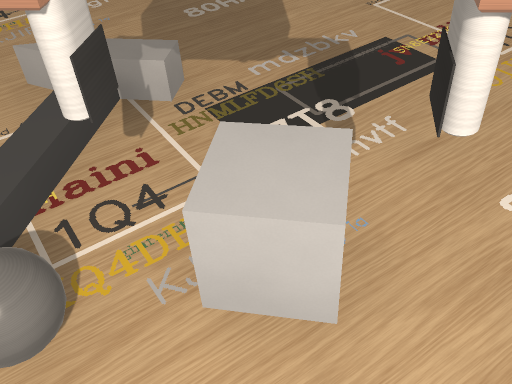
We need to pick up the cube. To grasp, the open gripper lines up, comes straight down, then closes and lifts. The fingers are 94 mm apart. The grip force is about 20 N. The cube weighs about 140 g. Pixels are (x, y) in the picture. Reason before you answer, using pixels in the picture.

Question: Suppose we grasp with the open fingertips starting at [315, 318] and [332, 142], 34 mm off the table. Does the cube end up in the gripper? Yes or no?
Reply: Way in: clear.
The fingers overlap it by 20 mm from their tips.
Width at the pads: 54 mm
Once gripped, the pads press on it head-on.
Weight: about 140 g
Center of mass: [276, 219], 22 mm horizontally from the middle of where it's gripped
The pads can hold that.
Answer: Yes
